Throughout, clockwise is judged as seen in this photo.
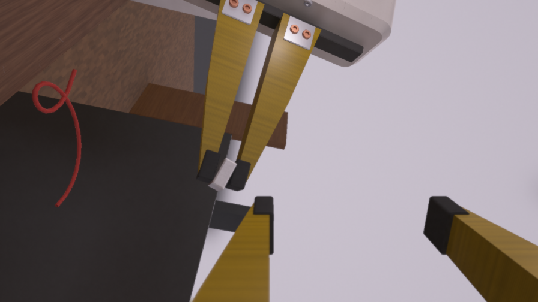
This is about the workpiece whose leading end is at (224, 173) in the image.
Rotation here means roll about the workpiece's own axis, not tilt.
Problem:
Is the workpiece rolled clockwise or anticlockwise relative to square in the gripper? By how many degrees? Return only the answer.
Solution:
clockwise, 12°
